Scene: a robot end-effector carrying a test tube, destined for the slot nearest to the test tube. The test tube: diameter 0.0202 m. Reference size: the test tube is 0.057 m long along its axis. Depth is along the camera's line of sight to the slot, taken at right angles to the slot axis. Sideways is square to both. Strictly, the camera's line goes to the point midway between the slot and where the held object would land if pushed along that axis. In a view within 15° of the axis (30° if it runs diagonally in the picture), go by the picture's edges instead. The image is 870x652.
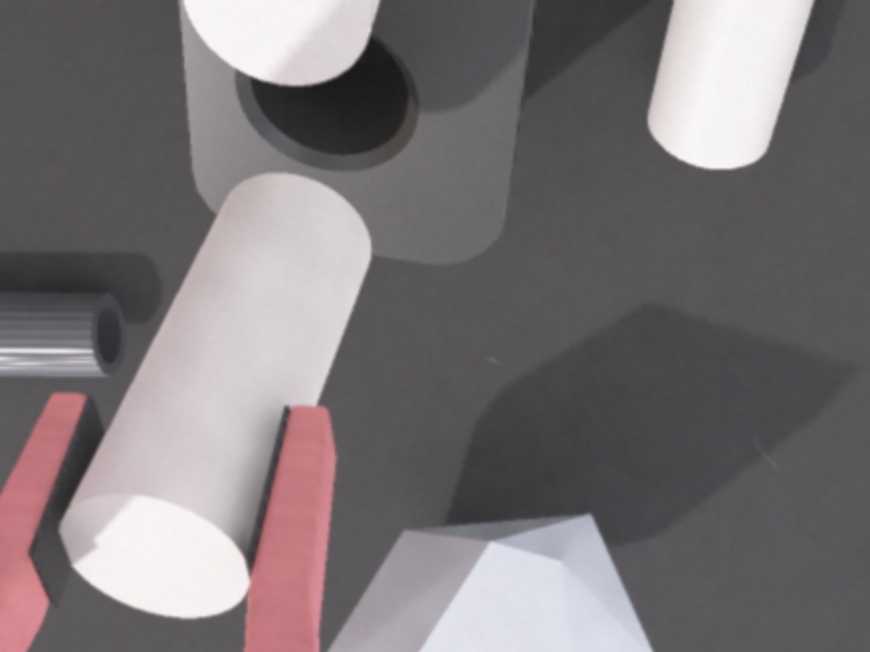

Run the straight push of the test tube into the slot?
No. Swing the test tube's rear end 4 degrees right, pivoting on its tip. Shift the test tube 1.6 mm left and 6.5 mm towards the camera. Then guide it straight in.
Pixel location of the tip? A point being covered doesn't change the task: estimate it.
(298, 232)
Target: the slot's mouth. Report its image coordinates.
(327, 97)
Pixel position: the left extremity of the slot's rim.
(249, 68)
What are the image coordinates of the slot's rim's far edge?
(309, 156)
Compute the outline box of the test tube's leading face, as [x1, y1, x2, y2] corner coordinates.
[231, 175, 364, 285]
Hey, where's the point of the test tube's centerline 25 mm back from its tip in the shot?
(243, 357)
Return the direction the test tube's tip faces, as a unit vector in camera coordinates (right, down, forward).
[0.12, -0.73, 0.68]
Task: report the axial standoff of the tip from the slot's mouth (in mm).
21.4
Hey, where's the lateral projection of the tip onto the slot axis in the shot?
(297, 193)
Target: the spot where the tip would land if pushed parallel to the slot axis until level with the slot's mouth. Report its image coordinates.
(327, 136)
